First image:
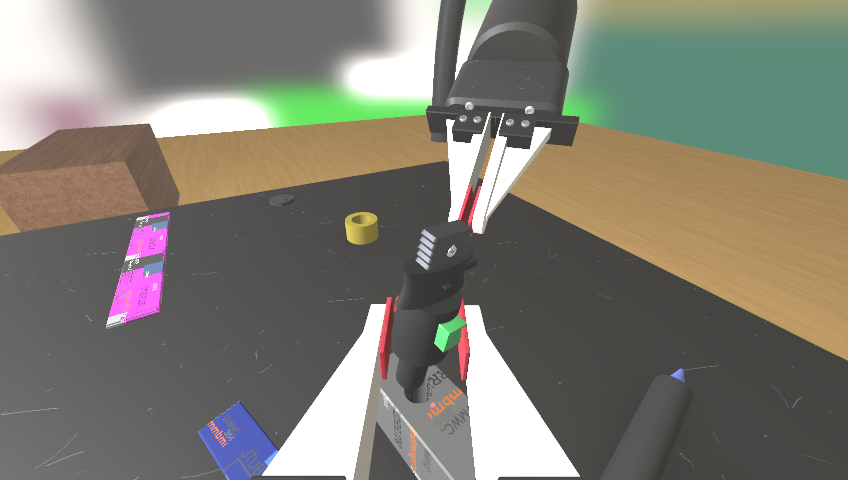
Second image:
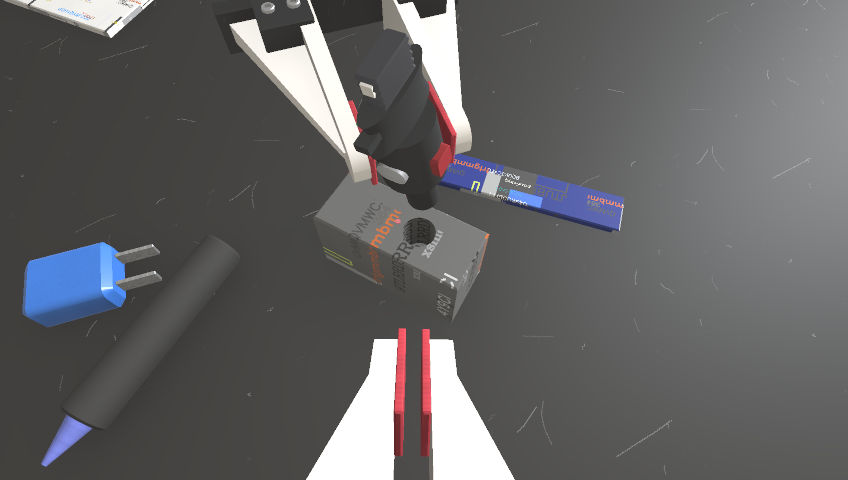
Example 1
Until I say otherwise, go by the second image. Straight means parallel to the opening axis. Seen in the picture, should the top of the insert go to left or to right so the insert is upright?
right

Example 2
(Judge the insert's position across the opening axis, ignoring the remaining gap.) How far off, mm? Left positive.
-1 mm

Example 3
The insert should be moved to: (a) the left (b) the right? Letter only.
a

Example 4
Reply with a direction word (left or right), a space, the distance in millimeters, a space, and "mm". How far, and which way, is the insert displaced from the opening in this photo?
right 1 mm

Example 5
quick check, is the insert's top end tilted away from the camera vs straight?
no

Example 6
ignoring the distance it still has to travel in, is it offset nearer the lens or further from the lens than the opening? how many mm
further from the lens, 5 mm

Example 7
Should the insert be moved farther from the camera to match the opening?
No
